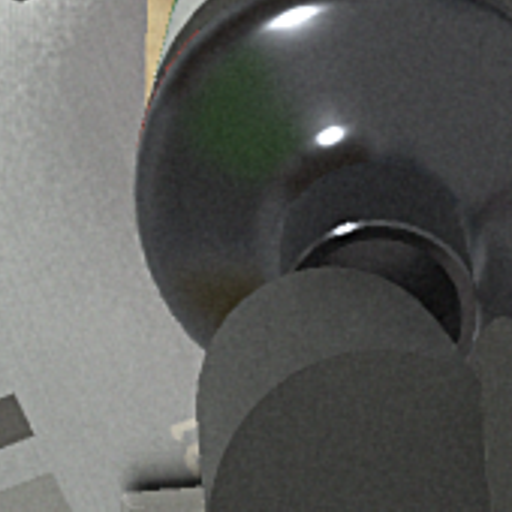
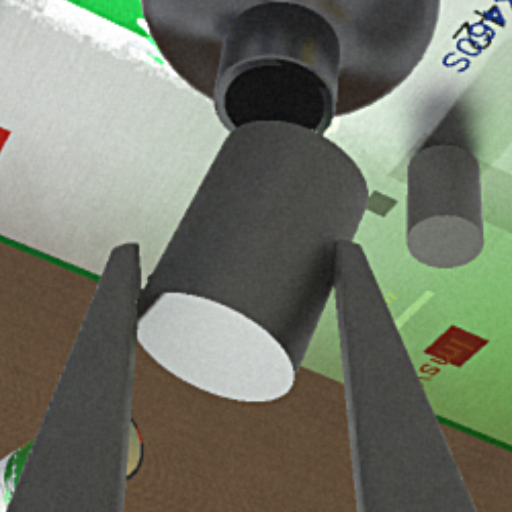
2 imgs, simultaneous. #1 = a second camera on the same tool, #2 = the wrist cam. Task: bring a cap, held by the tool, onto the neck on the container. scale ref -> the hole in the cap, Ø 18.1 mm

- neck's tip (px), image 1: [378, 317]
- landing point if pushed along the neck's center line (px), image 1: [327, 331]
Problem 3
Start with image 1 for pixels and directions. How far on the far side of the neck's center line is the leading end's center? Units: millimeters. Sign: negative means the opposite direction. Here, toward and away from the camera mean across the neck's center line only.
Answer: 1.1
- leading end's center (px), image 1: [329, 403]
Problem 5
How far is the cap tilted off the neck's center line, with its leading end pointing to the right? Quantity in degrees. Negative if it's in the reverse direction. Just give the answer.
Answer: -6
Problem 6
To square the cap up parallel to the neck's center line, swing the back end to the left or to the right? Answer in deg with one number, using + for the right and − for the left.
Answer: -6
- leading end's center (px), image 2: [294, 176]
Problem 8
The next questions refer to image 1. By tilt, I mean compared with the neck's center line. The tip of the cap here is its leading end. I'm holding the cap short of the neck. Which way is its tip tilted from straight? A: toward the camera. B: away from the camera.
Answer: B
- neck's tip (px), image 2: [274, 105]
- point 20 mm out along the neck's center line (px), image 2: [260, 204]
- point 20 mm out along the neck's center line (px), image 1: [390, 447]
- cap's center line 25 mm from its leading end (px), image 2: [224, 321]
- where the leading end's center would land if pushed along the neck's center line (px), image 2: [300, 120]
